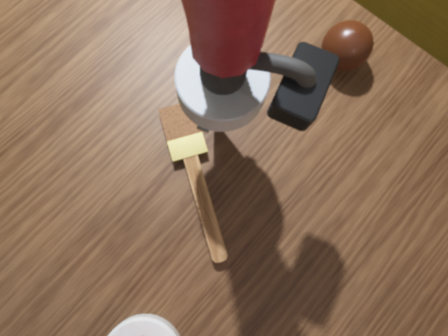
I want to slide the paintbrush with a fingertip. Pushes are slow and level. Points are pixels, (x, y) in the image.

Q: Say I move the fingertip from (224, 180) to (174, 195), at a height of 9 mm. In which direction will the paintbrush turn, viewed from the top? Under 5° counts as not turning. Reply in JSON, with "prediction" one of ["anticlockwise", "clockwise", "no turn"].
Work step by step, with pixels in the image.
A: In the image, it goes mostly left.
The center of mass is at (192, 163).
The push's line passes below the center of mass.
Pushing left, below the center of mass, turns it clockwise.
Answer: {"prediction": "clockwise"}
